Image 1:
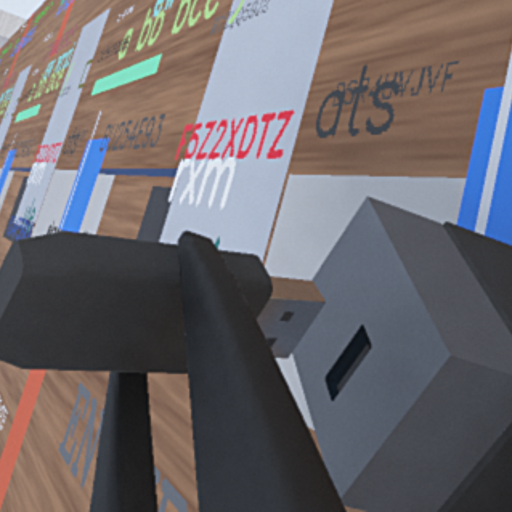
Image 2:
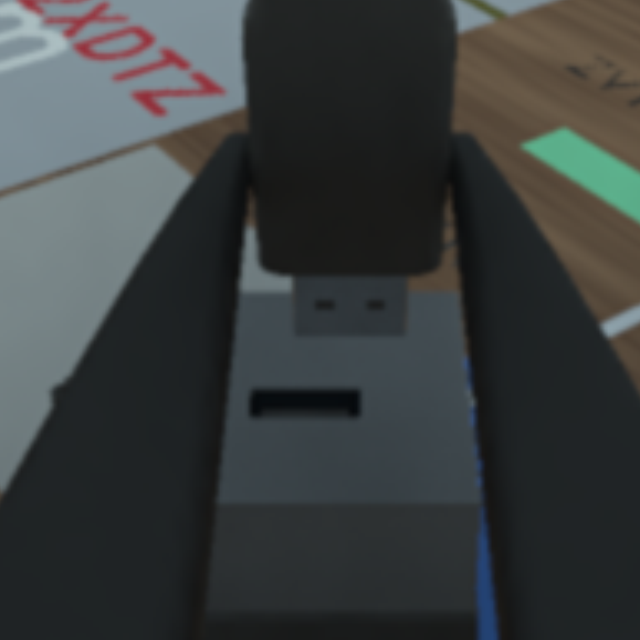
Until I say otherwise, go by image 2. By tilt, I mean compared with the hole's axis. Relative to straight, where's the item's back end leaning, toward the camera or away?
It's leaning toward the camera.
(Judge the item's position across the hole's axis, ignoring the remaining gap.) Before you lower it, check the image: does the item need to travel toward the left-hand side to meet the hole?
Yes
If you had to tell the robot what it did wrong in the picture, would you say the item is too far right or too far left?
I'd say it's too far right.
